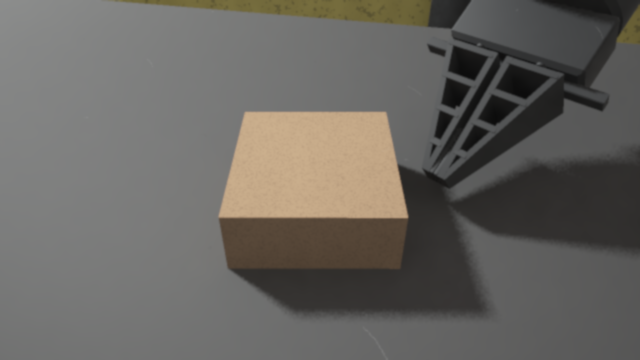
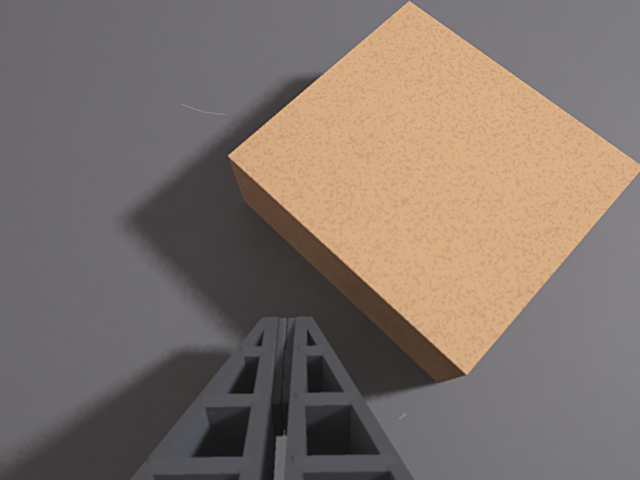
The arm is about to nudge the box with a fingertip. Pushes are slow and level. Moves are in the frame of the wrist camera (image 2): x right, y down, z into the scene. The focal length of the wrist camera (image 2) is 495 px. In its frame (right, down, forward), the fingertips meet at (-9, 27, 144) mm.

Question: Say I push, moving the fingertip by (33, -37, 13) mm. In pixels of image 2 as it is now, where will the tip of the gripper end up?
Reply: (396, 209)

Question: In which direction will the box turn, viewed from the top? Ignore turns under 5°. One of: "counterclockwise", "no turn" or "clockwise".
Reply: no turn
